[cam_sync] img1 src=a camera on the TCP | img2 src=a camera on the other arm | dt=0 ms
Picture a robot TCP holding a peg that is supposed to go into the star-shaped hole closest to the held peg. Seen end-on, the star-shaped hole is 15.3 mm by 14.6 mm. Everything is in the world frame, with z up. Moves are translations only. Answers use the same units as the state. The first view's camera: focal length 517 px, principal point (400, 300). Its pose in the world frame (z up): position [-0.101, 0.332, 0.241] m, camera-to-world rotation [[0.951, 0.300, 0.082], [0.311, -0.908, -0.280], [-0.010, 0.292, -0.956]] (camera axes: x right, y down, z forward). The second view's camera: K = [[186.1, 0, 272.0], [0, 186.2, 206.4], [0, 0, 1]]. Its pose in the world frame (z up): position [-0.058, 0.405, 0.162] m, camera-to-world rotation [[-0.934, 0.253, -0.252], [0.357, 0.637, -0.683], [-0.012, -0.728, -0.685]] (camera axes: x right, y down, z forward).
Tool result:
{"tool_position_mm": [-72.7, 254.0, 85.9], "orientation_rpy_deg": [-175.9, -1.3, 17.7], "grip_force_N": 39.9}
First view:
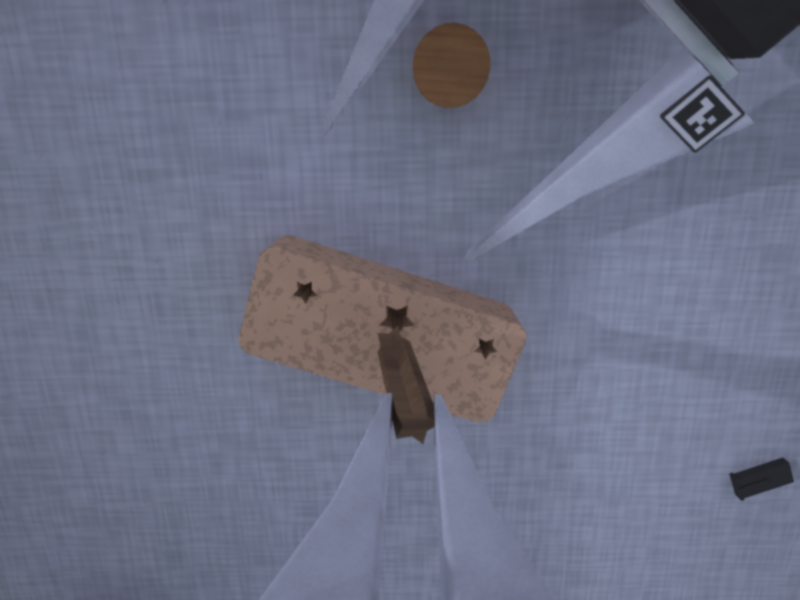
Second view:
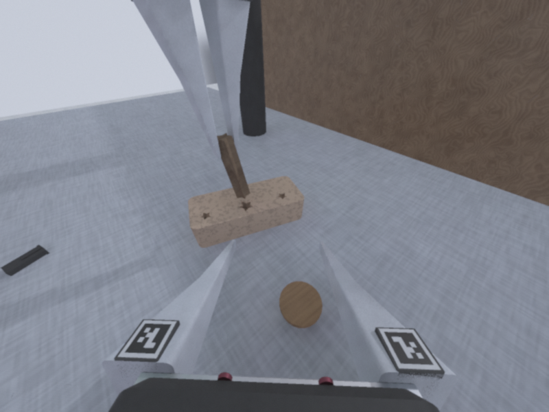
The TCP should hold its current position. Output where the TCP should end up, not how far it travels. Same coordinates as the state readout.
[-72.7, 254.0, 85.9]
